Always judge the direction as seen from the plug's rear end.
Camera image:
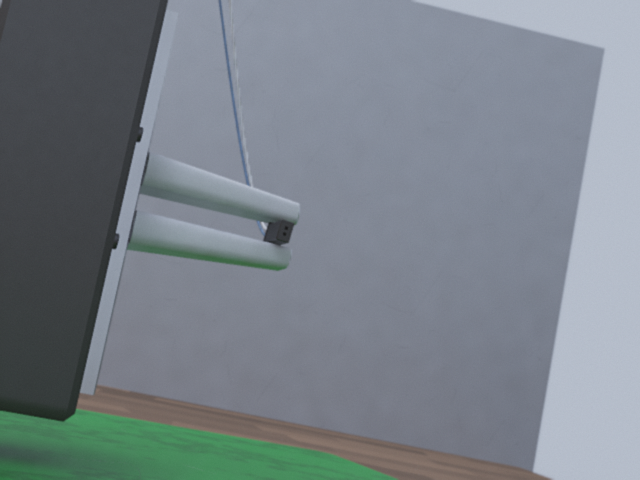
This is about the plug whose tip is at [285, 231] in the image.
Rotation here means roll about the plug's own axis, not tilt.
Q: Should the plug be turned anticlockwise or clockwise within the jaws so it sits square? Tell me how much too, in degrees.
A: clockwise, 5°
